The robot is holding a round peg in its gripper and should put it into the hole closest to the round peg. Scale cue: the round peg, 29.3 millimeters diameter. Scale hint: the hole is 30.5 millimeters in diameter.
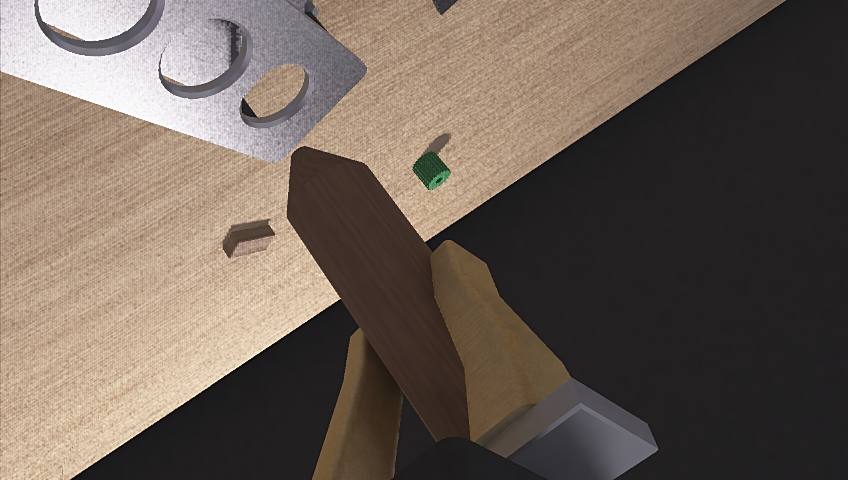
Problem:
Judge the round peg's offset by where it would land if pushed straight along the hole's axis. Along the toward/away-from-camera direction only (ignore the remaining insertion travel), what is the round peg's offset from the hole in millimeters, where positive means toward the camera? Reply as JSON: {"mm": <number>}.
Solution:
{"mm": -1.9}
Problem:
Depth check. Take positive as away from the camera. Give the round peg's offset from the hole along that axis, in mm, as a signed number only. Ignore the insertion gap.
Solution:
+1.9
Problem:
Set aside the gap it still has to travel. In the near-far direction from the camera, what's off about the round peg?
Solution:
It's too far from the camera.
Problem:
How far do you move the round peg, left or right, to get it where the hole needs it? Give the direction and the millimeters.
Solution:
5.9 mm left
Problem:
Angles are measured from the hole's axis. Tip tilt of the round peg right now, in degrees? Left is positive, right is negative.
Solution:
-2°
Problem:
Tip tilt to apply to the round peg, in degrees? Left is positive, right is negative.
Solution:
+2°
